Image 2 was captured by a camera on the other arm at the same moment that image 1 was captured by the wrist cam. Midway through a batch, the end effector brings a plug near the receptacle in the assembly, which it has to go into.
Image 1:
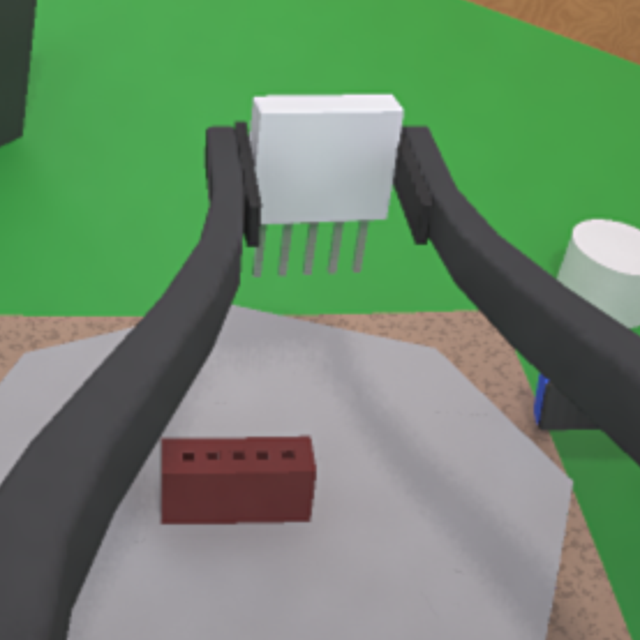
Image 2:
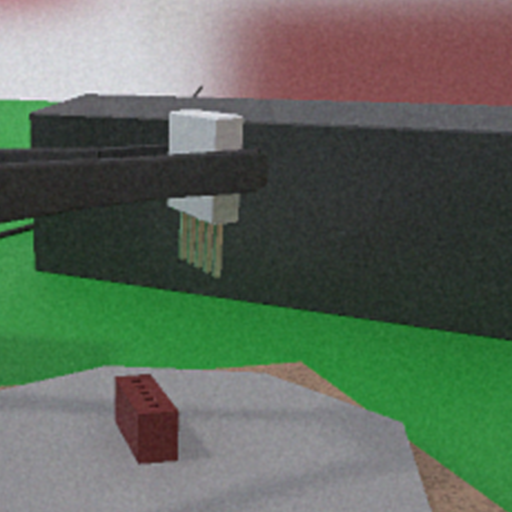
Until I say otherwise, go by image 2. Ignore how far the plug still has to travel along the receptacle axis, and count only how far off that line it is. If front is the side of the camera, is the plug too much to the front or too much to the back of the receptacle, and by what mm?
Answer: Too much to the front, 6.3 mm.

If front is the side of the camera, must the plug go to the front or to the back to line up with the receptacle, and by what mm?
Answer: To the back, 6.3 mm.

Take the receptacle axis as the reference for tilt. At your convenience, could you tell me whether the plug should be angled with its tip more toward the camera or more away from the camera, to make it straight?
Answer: Toward

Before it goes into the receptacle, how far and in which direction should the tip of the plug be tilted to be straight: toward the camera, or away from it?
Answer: 2° toward the camera

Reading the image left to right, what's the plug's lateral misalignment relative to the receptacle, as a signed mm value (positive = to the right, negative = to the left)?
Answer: +9.6 mm

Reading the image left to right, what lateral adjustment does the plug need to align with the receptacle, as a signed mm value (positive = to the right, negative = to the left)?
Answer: -9.6 mm
